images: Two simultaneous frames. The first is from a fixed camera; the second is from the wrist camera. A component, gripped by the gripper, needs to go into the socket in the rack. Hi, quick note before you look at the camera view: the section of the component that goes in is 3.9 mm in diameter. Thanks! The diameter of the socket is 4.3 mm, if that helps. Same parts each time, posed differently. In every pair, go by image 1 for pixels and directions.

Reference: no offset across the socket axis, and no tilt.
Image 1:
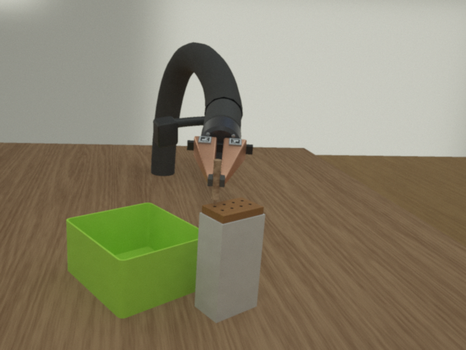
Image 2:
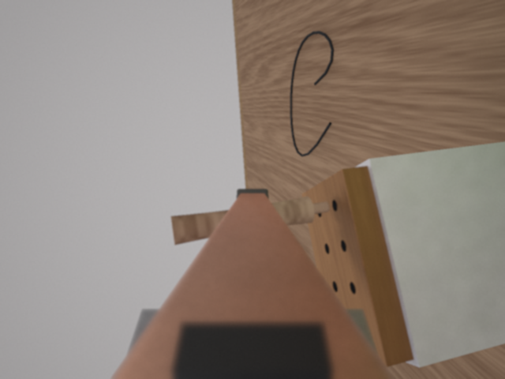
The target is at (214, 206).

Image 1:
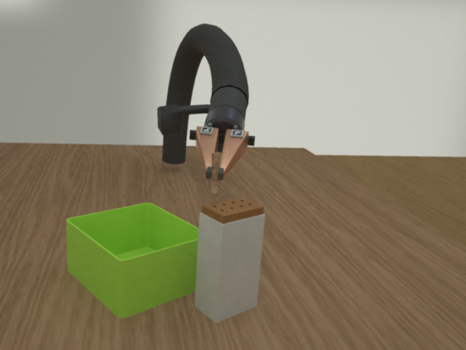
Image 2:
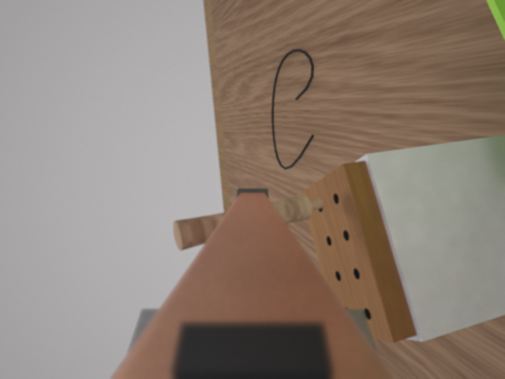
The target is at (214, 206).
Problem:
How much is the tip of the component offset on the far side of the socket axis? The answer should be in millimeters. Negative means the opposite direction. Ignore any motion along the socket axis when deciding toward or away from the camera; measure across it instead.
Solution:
3.9
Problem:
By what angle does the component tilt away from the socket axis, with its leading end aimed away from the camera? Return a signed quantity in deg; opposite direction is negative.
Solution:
-8
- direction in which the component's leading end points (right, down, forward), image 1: [-0.04, 0.99, 0.14]

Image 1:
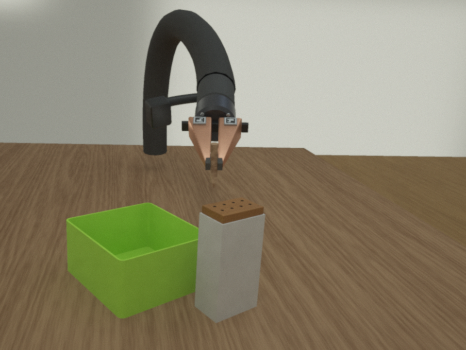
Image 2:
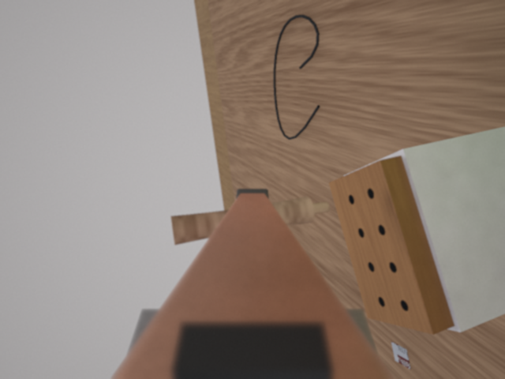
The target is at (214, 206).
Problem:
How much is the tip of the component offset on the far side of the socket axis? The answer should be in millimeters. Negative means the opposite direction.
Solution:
4.9
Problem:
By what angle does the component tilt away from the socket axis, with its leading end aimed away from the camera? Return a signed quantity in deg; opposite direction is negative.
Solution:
6
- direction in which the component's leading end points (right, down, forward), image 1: [-0.03, 0.93, 0.37]

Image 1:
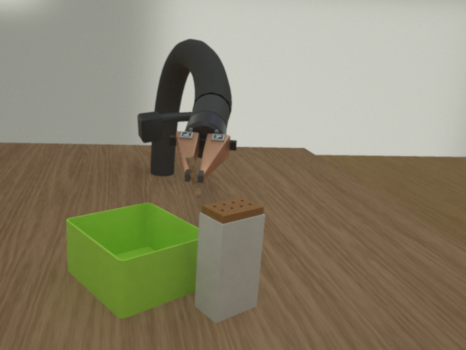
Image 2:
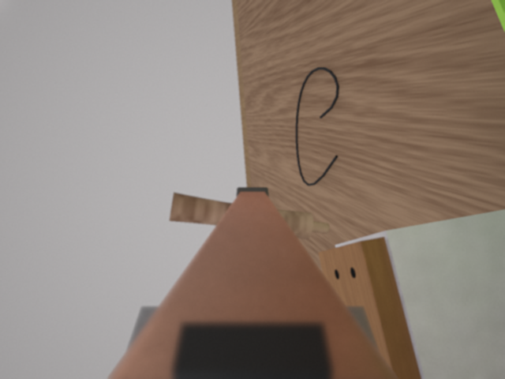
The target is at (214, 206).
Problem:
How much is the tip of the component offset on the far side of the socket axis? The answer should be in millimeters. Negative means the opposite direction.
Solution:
-2.5
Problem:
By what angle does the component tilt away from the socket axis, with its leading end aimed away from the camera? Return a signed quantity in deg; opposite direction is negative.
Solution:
9
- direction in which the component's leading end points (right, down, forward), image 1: [0.16, 0.89, 0.42]
